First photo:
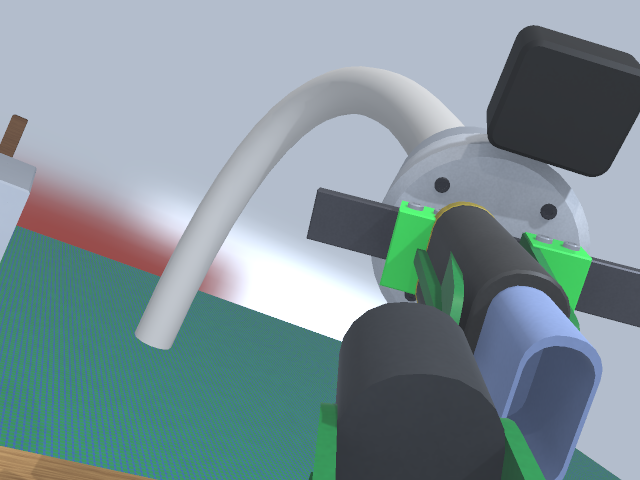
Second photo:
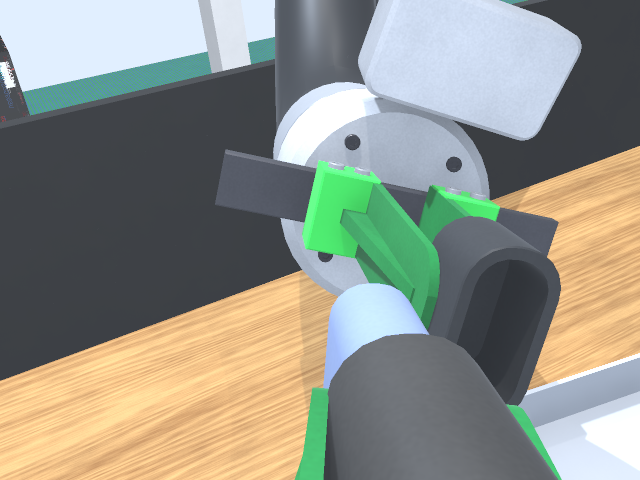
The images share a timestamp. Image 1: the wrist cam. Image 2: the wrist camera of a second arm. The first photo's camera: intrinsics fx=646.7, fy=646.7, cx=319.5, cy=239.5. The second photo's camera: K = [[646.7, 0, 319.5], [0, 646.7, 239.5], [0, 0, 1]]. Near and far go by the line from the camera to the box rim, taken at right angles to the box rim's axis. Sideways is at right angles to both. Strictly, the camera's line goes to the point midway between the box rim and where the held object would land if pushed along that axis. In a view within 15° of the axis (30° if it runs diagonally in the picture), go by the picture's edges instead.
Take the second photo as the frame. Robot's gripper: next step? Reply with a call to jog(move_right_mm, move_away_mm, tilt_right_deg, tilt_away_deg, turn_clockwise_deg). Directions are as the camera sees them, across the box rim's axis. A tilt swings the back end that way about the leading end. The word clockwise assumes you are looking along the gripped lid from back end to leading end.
jog(-21.7, -13.3, 0, 0, 9)

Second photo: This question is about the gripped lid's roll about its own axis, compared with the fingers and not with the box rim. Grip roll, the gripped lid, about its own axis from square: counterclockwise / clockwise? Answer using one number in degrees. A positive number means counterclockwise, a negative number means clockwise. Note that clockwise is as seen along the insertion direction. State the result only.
0.7
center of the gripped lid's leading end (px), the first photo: (398, 414)
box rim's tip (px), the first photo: (543, 419)
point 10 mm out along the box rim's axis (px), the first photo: (562, 454)
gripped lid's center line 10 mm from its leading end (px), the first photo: (404, 454)
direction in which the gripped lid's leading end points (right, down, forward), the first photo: [0.05, -0.26, 0.96]
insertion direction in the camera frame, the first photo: [0.04, -0.25, 0.97]
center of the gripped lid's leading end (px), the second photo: (495, 339)
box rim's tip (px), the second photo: (365, 371)
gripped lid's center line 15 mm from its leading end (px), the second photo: (469, 307)
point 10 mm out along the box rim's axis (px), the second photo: (356, 343)
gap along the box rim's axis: 11.1 mm
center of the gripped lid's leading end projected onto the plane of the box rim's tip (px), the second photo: (519, 368)
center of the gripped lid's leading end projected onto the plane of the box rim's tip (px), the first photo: (393, 379)

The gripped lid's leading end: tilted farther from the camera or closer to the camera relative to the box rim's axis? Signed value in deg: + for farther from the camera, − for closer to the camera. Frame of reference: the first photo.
-0.4
